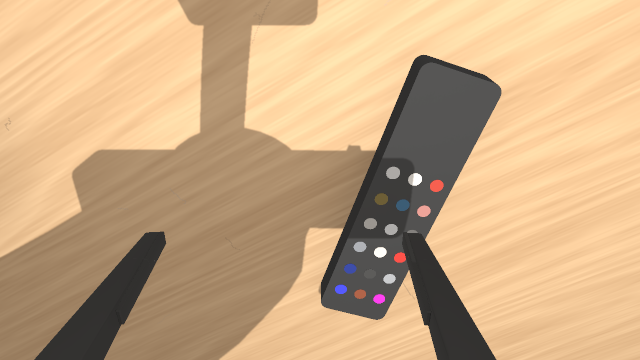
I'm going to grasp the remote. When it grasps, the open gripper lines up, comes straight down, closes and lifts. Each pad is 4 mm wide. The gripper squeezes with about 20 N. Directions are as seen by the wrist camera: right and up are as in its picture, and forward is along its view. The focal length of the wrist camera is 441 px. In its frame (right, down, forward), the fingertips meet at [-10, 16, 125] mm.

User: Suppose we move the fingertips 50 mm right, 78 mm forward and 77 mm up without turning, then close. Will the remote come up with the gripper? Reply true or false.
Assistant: false

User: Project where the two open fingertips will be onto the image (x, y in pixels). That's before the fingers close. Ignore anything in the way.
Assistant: [333, 47] and [478, 47]

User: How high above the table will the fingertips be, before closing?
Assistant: 6 mm
